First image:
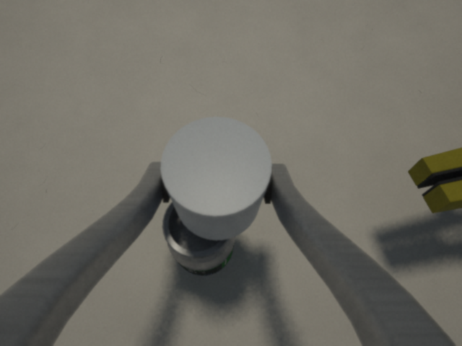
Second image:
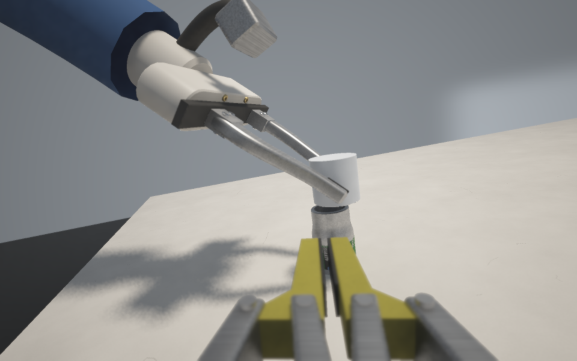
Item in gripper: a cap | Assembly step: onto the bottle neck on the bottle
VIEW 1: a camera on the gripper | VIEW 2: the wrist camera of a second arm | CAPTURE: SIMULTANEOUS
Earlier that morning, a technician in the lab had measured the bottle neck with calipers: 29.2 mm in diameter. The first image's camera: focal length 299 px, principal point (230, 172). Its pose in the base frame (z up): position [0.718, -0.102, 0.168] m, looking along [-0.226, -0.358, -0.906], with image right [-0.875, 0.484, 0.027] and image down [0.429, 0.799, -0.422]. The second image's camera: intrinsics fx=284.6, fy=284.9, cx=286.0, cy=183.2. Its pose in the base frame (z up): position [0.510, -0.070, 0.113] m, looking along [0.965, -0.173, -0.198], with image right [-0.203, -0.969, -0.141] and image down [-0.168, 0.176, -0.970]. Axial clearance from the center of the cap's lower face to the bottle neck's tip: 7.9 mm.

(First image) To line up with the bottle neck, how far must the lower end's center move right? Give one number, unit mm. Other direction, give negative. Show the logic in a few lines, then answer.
Lower end at (217, 198), bottle neck at (197, 221)
Gap along the axis ≈ 7.9 mm
Pushed straight on, it lands at (218, 204)
Its miss has a component of 22.7 px right
Scale that way ≈ 2.41 px/mm
Offset = 22.7 / 2.41 = 9.4 mm
=> -9.4

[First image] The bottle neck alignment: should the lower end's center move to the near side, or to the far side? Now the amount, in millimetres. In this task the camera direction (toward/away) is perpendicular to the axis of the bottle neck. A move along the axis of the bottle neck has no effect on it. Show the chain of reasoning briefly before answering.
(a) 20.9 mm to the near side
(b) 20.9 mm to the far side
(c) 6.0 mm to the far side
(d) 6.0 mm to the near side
The first image: lower end at (217, 198), bottle neck at (197, 221)
The second image: lower end at (336, 200), bottle neck at (329, 207)
Let g be the gap along the axis, d the offset away from the first image's camera, and s the offset to the right in the first image
s ≈ 9.4 mm
In the first image it looks 6.7 mm out along the axis: 0.28 g + 0.95 d - 0.13 s = 6.7
In the second image it looks 4.7 mm out along the axis: 0.96 g - 0.01 d - 0.3 s = 4.7
Solving: g = 7.9 mm, d = 6.0 mm
=> d
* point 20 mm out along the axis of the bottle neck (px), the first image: (193, 206)
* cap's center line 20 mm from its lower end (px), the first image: (217, 177)
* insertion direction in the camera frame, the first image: [-0.03, 0.42, 0.91]
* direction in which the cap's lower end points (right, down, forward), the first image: [-0.03, 0.42, 0.91]
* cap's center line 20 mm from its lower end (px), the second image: (333, 173)
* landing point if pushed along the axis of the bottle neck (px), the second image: (337, 210)

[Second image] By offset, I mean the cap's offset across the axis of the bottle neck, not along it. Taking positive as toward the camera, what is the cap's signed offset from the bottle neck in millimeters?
+9.4 mm
